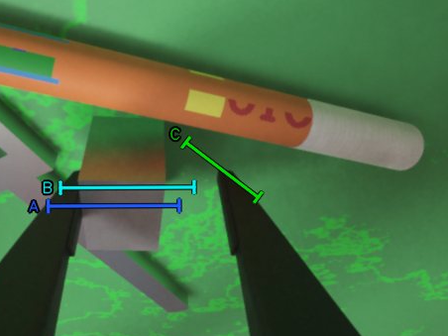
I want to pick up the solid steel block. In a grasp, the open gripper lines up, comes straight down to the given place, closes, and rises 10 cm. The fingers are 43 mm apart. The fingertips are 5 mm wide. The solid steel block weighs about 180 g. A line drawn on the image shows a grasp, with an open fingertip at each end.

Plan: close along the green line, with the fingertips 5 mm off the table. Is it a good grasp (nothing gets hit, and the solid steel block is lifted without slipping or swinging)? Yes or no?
No
